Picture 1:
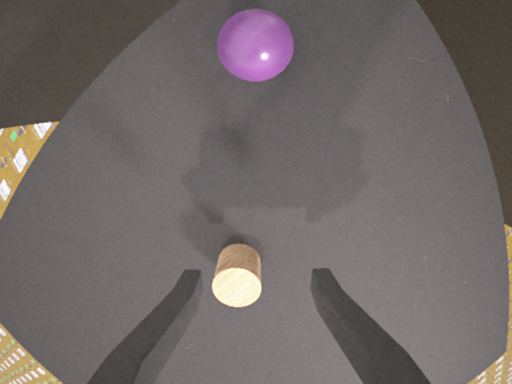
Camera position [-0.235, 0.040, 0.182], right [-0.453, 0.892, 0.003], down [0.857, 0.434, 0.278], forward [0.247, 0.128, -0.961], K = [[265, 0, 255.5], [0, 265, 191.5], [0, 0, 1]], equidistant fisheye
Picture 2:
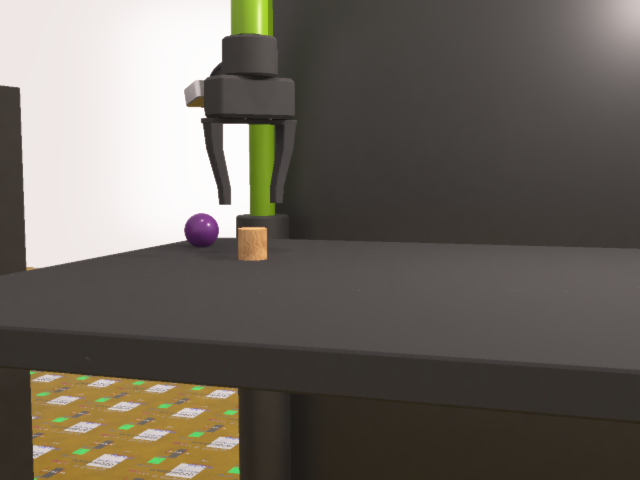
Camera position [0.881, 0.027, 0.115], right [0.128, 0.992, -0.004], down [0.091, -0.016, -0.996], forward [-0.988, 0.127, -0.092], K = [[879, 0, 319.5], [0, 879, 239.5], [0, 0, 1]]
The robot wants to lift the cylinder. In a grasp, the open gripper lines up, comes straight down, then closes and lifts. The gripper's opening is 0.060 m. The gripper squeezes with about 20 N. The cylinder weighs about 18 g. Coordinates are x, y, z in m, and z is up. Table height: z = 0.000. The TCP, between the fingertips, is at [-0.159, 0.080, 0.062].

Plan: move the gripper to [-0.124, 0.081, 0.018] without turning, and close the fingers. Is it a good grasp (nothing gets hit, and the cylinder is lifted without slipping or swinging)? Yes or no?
Yes

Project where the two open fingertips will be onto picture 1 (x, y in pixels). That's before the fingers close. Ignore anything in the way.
[198, 279] and [277, 280]

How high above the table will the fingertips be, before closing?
0.018 m
